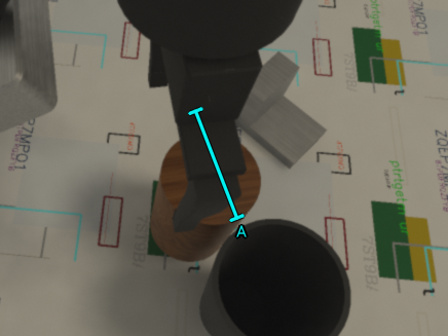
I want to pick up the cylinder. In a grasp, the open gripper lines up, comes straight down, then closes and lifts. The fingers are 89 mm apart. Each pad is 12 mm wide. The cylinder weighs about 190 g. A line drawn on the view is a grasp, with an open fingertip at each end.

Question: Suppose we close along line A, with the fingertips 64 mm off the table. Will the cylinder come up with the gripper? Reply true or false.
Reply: false
